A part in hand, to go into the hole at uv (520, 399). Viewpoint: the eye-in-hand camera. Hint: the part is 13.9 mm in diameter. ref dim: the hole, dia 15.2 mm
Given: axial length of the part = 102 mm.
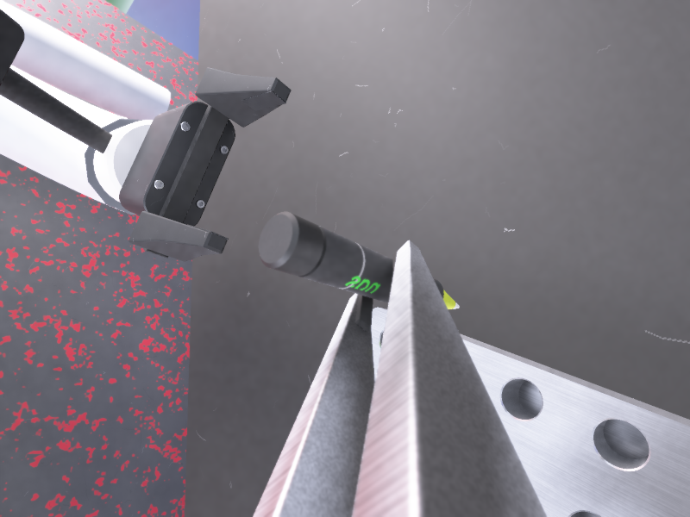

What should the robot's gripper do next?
Move the part 33.3 mm down in the image and 23.5 mm closer to the camera. Then push it straight in.
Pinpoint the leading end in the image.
[458, 306]
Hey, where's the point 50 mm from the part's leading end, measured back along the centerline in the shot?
[395, 283]
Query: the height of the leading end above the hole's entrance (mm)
11.9 mm
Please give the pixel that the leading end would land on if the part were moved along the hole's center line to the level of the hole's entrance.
[469, 310]
